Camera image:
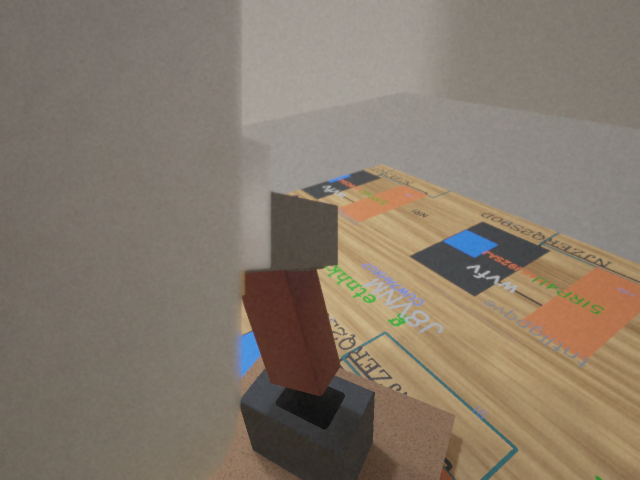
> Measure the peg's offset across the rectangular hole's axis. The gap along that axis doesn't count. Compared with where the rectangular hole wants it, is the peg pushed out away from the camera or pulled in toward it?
Pulled in
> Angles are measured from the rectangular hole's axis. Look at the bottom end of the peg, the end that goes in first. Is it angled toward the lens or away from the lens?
toward
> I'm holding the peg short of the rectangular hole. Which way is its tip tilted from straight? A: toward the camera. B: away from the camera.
A
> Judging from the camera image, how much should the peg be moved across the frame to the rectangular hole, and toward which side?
0.8 mm toward the right
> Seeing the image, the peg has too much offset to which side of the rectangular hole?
The left
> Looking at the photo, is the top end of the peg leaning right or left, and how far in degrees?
Left, 8°
